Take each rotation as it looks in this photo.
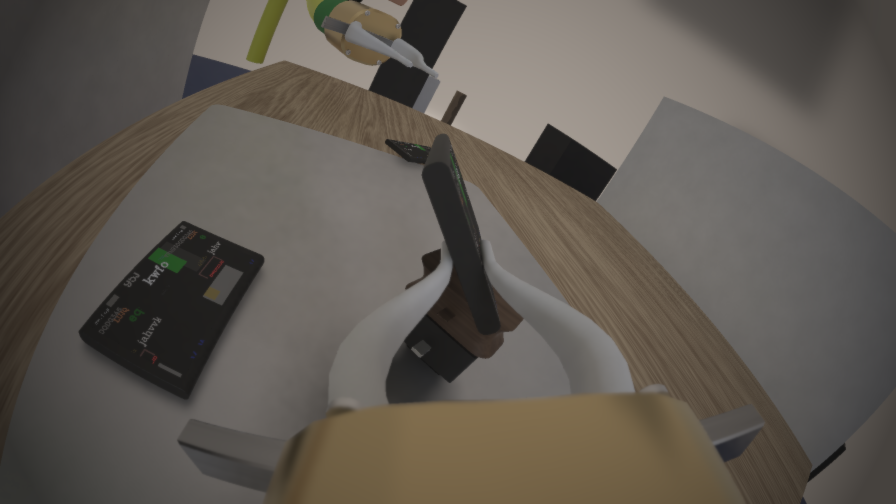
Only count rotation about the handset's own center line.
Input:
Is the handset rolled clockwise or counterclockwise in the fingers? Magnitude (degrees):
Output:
counterclockwise, 18.5°
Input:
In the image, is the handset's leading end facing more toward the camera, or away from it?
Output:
away
